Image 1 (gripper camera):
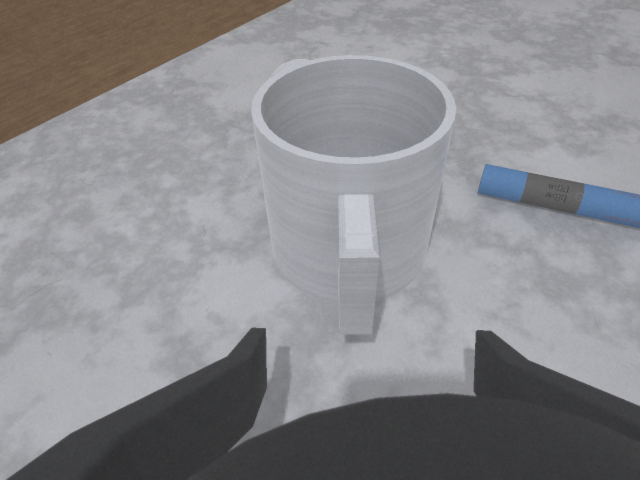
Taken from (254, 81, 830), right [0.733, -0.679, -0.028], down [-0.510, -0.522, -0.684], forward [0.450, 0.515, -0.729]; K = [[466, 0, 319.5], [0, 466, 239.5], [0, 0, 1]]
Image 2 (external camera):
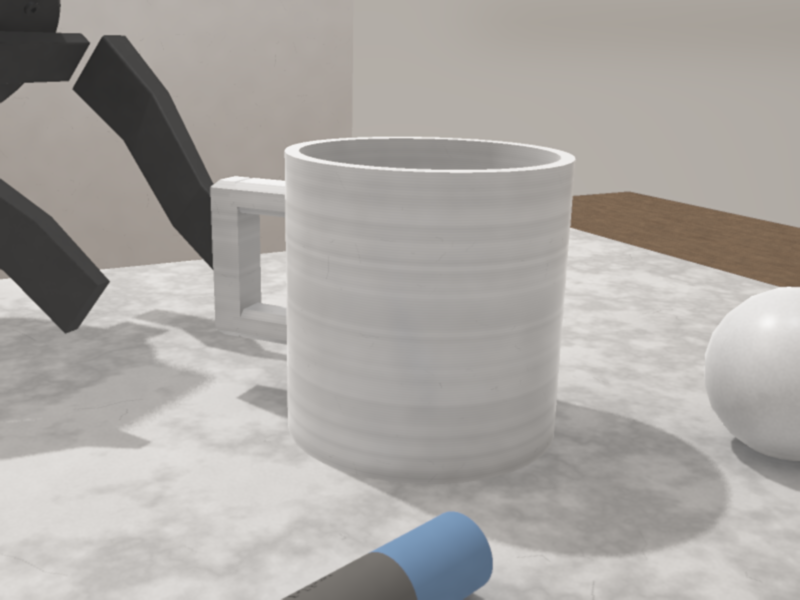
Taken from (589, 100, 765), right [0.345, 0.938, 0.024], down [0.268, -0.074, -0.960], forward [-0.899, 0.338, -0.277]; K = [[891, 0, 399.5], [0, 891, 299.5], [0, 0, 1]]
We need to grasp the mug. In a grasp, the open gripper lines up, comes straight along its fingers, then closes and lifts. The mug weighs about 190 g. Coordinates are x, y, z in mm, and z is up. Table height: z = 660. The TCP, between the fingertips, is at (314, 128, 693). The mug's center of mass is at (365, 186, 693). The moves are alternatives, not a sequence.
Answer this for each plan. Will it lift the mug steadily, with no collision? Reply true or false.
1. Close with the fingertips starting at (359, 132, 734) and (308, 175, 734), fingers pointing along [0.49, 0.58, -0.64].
false
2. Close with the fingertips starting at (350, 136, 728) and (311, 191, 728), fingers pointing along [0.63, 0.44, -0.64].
true
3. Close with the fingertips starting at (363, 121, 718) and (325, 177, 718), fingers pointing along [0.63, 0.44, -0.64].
true
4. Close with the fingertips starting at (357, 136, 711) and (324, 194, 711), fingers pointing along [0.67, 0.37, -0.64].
true
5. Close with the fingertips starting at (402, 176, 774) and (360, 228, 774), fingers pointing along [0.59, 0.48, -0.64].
false
